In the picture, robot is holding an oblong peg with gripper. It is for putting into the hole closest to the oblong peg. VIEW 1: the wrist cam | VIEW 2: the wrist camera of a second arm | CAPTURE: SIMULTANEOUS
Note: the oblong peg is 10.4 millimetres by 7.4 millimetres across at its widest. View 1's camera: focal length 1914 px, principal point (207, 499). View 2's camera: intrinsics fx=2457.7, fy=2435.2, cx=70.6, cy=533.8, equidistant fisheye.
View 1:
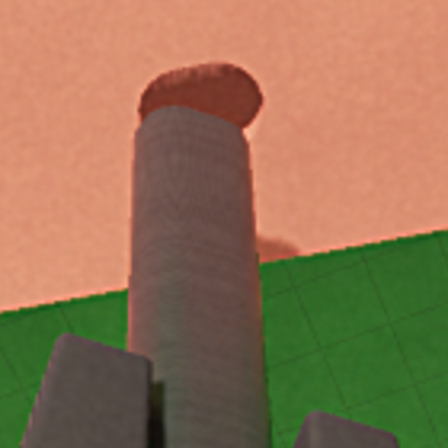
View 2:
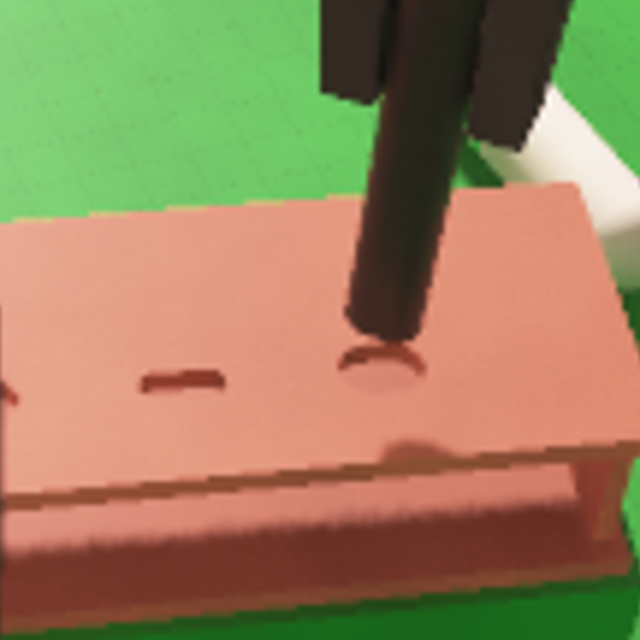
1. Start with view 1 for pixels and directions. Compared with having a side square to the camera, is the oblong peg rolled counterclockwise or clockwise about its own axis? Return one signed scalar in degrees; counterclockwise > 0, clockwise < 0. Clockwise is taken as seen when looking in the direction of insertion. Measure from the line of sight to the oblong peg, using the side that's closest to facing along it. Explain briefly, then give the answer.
Across its tip, its midline runs from (135, 133) to (247, 167)
Square to the camera, that would run from (132, 151) to (250, 148)
So it's rolled about 20° clockwise
So: -20

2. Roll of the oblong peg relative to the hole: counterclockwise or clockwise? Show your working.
Across its tip, its midline runs from (135, 133) to (247, 167)
Matched to the hole, that would run from (134, 161) to (249, 139)
So it's rolled about 31° clockwise
So: Clockwise

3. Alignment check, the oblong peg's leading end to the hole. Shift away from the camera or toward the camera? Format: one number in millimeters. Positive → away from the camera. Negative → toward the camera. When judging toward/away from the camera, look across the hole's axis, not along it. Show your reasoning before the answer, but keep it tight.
View 1: tip at (191, 150), hole at (201, 110)
View 2: tip at (383, 317), hole at (382, 367)
Let g be the gap along the axis, d the offset away from view 1's camera, and s the offset to the right in view 1
s ≈ -0.8 mm
In view 1 it looks 3.4 mm out along the axis: 0.34 g + 0.94 d + 0.01 s = 3.4
In view 2 it looks 6.4 mm out along the axis: 0.67 g - 0.74 d + 0.07 s = 6.4
Solving: g = 9.7 mm, d = 0.1 mm
So: -0.1

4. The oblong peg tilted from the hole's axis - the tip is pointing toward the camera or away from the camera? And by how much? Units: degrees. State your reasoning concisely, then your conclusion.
If it were straight, the oblong peg would be seen about 21° from end-on
It's seen about 27° from end-on
Its back end leans 27 - 21 = 6° away from the camera, so its tip points toward the camera
So: Toward, 6°
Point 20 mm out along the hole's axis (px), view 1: (200, 194)
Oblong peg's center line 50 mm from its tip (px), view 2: (434, 57)
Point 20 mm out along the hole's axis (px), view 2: (397, 262)
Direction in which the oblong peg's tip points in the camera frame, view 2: [-0.01, 0.52, 0.86]
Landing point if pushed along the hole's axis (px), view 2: (376, 367)
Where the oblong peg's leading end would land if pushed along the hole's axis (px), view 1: (192, 111)

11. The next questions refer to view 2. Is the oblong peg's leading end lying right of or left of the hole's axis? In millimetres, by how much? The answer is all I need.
Left, 0.8 mm

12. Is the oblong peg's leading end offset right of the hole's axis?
No
